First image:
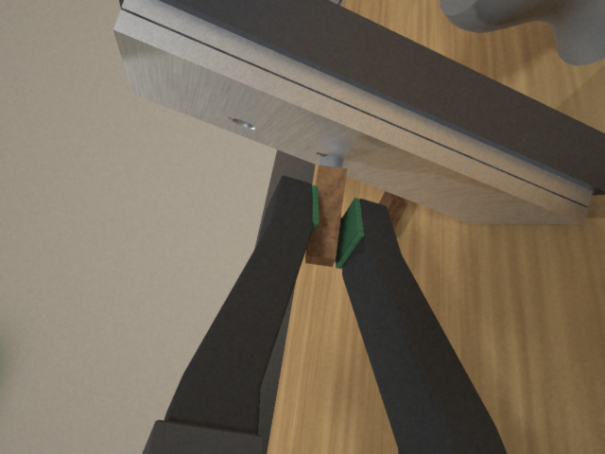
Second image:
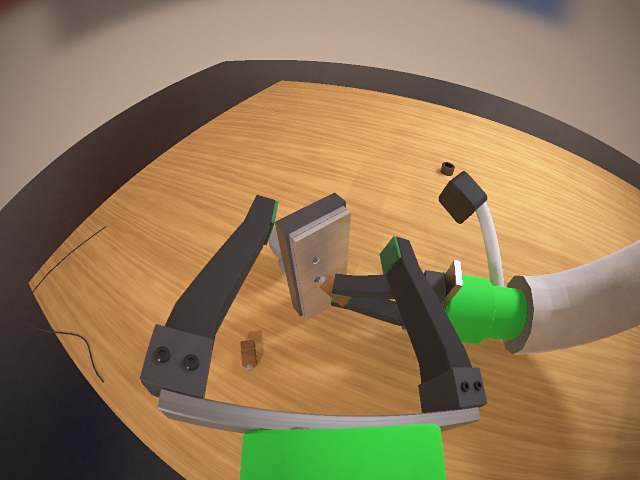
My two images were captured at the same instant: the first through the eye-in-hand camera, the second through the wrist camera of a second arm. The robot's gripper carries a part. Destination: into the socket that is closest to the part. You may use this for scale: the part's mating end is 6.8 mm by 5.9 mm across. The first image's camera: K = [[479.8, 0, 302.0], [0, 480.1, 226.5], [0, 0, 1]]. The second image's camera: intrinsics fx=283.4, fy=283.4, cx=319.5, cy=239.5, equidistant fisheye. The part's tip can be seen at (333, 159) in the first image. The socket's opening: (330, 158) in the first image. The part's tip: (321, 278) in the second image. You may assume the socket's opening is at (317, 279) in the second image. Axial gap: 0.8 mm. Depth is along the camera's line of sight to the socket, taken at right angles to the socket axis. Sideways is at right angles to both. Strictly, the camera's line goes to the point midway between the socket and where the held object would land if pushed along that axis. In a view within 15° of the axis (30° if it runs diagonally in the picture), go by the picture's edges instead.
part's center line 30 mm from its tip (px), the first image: (320, 259)
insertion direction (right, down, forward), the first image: [0.31, -0.95, 0.08]
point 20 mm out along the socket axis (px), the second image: (331, 295)
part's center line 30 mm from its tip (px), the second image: (347, 300)
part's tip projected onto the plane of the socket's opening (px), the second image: (320, 277)
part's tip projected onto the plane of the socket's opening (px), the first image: (334, 156)
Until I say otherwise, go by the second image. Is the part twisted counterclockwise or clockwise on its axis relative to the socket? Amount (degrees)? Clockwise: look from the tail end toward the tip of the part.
Can't tell exactly from this view: somewhere between 13° counterclockwise and 44° counterclockwise. I'd look again from closer, or from another side.
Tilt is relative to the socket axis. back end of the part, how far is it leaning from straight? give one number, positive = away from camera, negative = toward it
+10°
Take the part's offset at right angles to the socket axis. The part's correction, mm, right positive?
-3.4 mm
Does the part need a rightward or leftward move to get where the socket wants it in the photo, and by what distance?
Leftward, 3.4 mm
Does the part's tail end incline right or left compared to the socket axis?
right
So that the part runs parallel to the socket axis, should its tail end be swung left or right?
left
